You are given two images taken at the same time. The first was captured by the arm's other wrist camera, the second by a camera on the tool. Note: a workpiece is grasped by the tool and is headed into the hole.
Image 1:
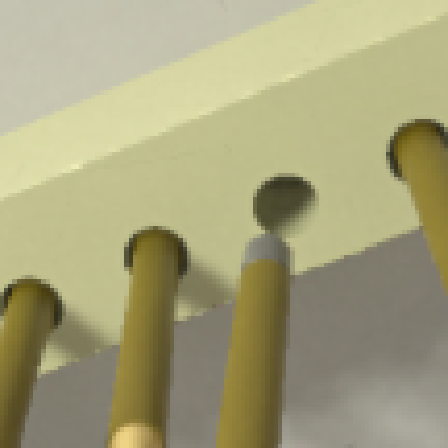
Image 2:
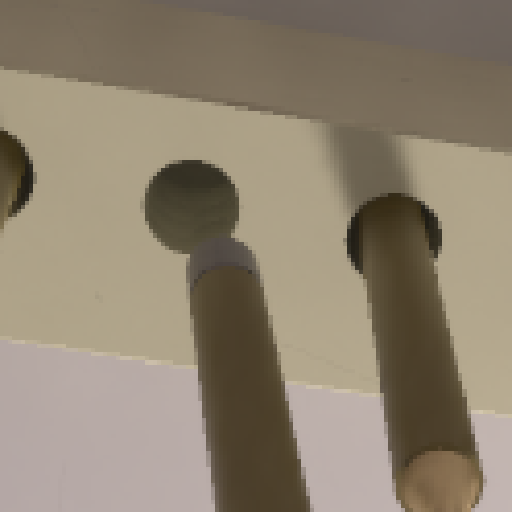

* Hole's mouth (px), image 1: [286, 206]
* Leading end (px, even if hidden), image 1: [268, 255]
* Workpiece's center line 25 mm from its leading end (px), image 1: [261, 321]
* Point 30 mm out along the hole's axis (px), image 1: [294, 270]
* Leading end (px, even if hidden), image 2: [221, 268]
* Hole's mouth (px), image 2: [191, 207]
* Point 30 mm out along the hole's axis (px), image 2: [183, 292]
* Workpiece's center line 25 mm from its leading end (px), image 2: [236, 353]
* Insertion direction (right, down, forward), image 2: [-0.02, -0.56, 0.83]
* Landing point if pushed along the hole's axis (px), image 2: [224, 214]
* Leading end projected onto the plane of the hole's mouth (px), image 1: [264, 214]
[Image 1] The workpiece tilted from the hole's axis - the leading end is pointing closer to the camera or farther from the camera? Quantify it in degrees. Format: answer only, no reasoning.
1 degree closer
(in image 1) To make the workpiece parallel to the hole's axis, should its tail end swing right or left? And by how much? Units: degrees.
4 degrees right
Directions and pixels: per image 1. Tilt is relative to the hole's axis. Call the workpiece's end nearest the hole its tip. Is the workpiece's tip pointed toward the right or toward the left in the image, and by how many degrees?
Toward the right, 4°
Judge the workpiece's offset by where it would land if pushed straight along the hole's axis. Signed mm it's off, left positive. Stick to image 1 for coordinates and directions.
4 mm
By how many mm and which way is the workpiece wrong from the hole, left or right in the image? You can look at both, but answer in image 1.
4 mm left
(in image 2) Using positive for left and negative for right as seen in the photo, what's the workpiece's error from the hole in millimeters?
-4 mm
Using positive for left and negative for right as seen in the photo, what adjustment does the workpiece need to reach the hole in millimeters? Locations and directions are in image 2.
+4 mm
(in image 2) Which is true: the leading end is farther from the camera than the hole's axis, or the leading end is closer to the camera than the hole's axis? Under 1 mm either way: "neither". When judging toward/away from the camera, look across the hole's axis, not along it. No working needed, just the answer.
neither
